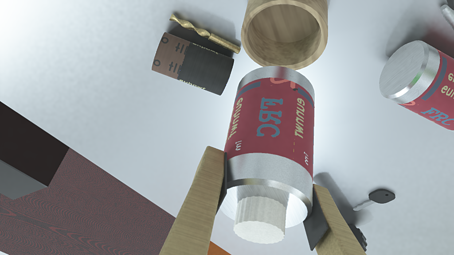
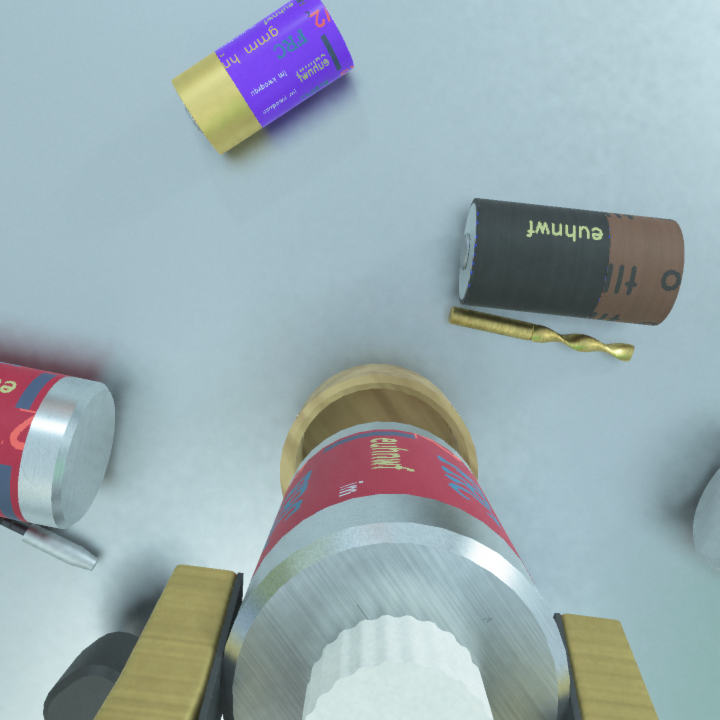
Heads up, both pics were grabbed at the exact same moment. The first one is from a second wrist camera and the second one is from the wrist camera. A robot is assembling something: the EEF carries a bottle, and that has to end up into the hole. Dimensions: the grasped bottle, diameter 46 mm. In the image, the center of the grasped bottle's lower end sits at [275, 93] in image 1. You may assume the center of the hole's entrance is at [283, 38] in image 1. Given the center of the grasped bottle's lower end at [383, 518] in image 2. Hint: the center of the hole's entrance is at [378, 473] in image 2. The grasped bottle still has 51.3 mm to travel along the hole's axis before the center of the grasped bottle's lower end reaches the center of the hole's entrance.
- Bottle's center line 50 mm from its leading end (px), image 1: [267, 161]
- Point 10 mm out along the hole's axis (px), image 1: [282, 47]
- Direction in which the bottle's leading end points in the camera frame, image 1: [0.17, -0.76, 0.63]
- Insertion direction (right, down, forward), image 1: [0.17, -0.76, 0.63]
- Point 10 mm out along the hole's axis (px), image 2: [379, 482]
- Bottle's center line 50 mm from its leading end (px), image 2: [389, 611]
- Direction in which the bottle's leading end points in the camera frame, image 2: [0.01, -0.10, 0.99]
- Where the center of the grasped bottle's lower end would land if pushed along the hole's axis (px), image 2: [379, 466]
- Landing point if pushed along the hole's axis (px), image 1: [281, 41]

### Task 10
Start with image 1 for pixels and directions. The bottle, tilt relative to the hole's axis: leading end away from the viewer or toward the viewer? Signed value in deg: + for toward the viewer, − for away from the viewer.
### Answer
0

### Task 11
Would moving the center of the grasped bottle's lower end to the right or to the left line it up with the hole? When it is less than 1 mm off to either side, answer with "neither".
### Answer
neither

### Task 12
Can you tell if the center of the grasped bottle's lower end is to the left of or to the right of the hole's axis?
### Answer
Left

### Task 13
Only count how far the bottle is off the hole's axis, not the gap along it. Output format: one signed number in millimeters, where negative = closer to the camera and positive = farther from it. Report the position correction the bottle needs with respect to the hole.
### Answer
-2

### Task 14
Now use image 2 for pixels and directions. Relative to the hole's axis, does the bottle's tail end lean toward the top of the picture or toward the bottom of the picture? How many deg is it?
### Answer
0°

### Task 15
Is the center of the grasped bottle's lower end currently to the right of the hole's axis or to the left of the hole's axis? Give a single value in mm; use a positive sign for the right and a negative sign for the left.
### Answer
0
